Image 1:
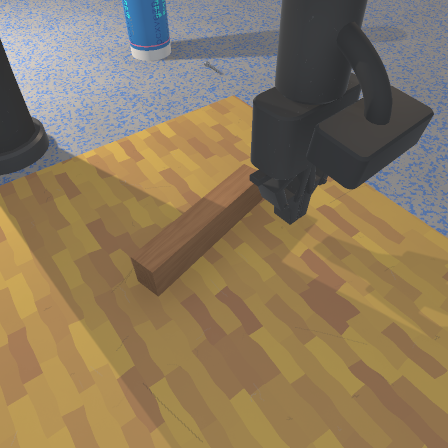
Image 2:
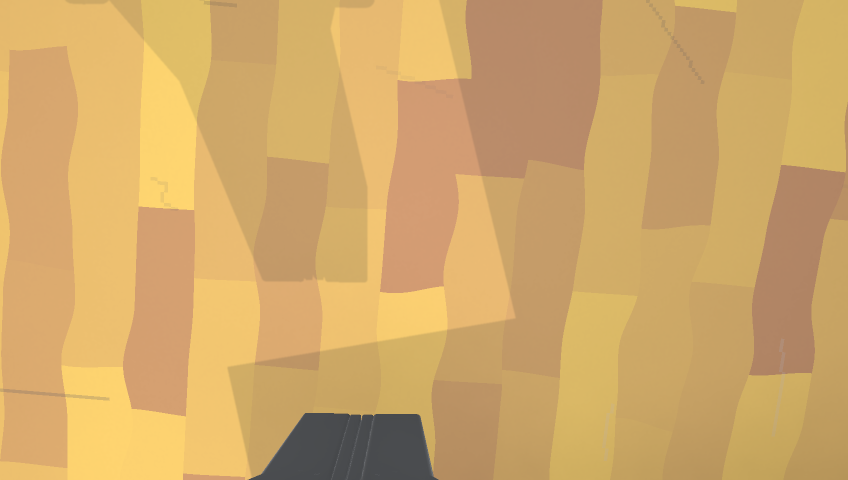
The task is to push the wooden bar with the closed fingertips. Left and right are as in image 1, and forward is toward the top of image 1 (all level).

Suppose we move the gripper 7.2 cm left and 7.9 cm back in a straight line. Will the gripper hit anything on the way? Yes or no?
No
